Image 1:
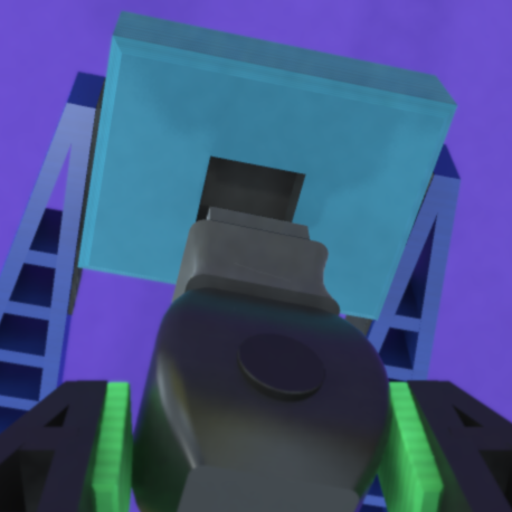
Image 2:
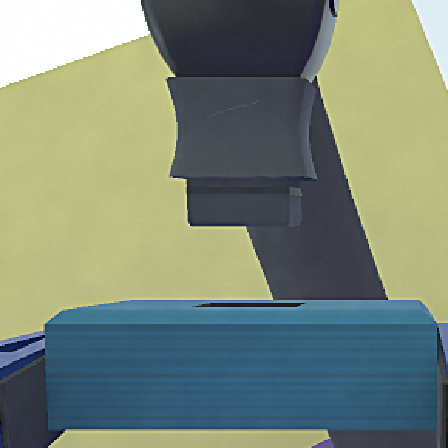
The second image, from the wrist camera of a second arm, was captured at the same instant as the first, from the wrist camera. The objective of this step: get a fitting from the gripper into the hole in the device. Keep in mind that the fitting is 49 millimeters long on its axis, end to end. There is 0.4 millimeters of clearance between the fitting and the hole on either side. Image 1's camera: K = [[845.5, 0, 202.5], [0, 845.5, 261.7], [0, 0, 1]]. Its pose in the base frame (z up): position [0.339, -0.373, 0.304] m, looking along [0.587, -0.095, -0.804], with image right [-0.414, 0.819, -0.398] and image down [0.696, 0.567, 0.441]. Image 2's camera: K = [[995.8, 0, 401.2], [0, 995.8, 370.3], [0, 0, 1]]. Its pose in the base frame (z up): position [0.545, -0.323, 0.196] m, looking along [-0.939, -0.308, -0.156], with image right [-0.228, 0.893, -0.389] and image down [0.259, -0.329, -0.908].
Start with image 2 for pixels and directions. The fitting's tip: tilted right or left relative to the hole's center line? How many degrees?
Right, 0.3°
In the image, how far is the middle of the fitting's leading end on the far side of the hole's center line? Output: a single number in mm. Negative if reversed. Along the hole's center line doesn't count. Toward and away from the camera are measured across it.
-2
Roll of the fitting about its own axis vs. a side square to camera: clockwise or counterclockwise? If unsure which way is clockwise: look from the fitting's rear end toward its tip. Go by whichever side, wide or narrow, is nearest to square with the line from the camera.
Clockwise
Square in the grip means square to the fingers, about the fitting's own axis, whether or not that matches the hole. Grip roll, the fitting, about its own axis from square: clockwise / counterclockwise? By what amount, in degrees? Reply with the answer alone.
Clockwise, 12.4°
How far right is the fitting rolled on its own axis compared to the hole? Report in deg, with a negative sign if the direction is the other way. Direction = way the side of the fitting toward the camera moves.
-0.9
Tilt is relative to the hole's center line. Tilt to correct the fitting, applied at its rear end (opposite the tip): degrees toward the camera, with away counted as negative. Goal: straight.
-2.6°
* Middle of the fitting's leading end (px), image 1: (246, 255)
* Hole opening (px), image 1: (247, 208)
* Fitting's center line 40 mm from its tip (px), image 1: (257, 455)
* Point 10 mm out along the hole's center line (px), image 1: (249, 238)
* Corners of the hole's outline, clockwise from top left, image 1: (210, 155), (305, 174), (281, 257), (191, 240)
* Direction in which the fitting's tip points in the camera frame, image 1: [0.01, -0.54, 0.84]
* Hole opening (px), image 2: (251, 304)
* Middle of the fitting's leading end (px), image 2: (247, 225)
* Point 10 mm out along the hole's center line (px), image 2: (250, 237)
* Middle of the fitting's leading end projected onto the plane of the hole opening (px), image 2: (248, 305)
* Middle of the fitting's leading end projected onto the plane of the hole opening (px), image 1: (243, 218)
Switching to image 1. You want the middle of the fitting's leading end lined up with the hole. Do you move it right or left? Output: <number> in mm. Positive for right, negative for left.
1
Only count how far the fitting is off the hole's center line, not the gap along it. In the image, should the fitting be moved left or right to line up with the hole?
Right
